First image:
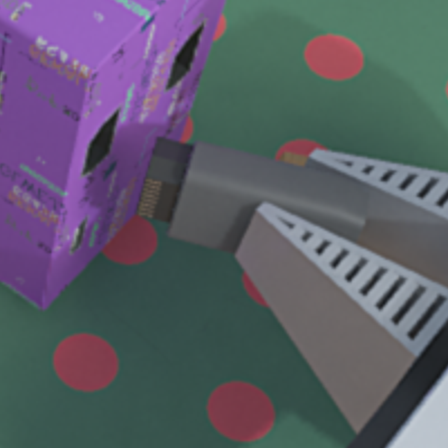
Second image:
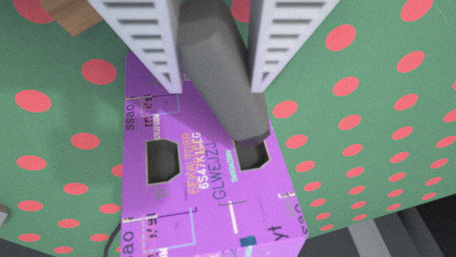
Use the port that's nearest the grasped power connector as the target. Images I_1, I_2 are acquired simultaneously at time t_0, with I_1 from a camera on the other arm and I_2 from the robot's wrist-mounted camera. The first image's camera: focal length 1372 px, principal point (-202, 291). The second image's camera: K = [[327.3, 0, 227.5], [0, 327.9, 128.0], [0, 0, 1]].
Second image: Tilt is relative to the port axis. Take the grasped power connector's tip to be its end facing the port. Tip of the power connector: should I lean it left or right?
Left.

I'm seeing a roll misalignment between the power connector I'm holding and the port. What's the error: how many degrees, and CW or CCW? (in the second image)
8° CW

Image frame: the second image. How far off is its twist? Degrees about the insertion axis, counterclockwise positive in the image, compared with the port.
-8

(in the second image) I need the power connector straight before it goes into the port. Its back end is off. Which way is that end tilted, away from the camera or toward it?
Toward the camera.

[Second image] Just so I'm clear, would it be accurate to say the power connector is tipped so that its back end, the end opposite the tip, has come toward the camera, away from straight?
Yes

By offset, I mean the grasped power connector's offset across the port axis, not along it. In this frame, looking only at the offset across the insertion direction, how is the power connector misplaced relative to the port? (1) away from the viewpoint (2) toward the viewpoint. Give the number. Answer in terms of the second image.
1

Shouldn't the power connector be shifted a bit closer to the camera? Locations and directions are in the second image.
Yes
